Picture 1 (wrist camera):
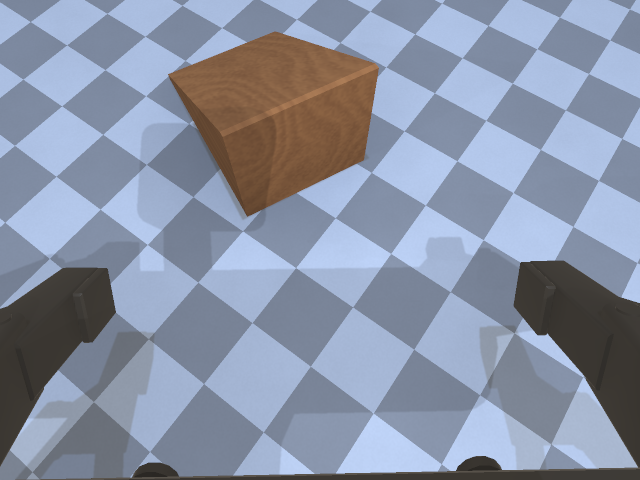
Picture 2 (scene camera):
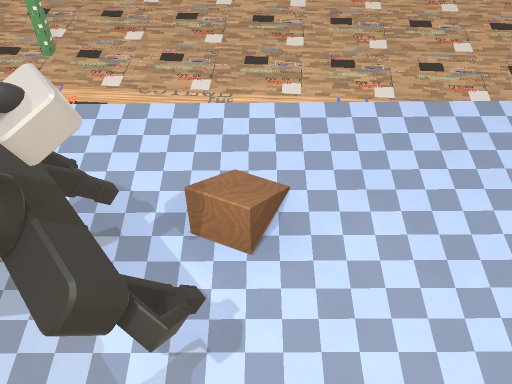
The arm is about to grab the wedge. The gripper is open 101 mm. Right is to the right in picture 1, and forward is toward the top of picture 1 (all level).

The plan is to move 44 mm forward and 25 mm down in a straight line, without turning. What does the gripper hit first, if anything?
Nothing
